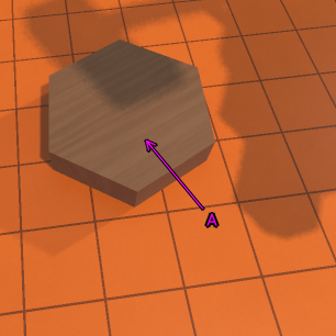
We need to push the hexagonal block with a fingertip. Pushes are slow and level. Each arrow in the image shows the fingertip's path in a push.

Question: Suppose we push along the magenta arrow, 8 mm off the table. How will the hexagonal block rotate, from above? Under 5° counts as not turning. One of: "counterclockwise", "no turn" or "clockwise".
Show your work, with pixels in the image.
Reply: The push goes from (202, 208) to (146, 140).
In the image, it goes mostly up.
The center of mass is at (126, 117).
The push's line passes through the center of mass.
Pushing up, through the center of mass, slides it with almost no turn.
Answer: no turn
